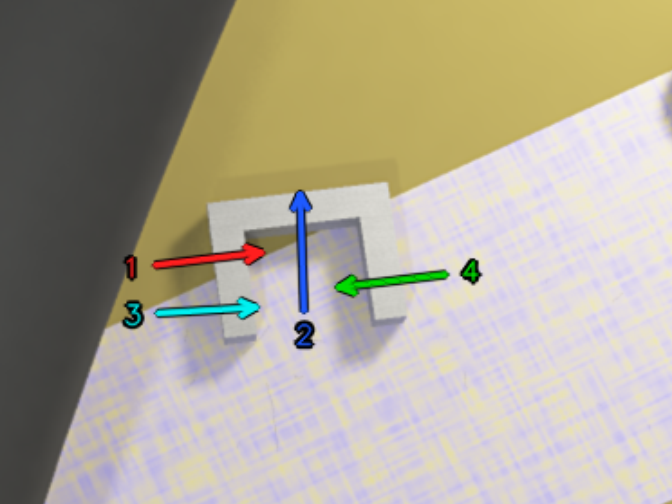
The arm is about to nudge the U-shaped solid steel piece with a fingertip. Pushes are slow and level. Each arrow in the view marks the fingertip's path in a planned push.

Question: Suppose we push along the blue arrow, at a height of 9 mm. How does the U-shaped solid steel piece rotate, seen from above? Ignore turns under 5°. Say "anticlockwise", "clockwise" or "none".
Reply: none
